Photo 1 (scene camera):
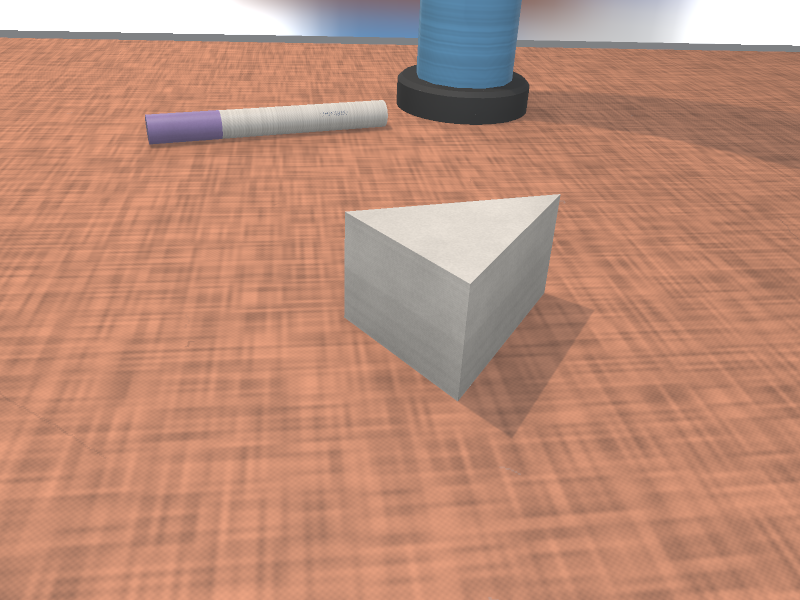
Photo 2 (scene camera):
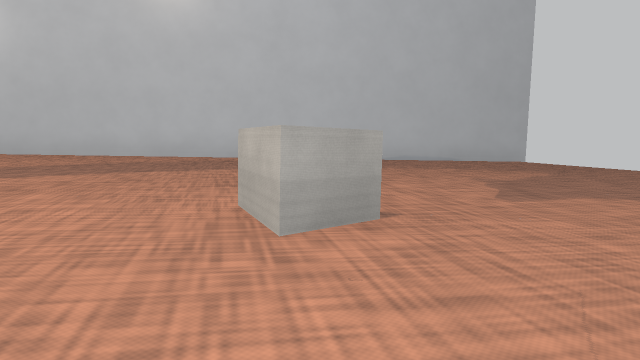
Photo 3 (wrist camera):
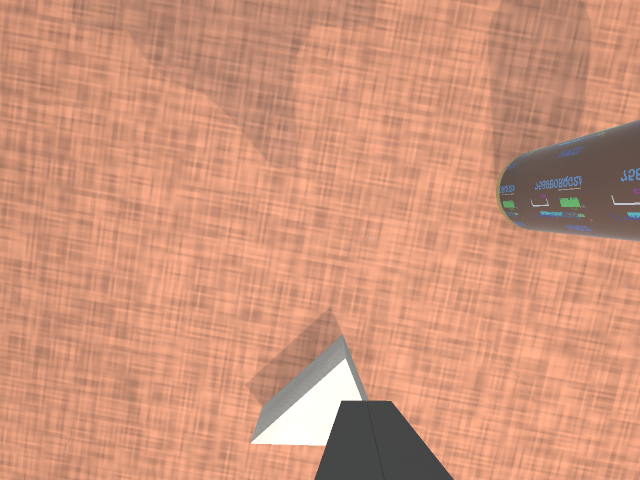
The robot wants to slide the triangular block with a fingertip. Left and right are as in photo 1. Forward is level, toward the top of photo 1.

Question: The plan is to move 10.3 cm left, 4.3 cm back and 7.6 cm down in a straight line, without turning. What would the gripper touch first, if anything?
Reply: Nothing
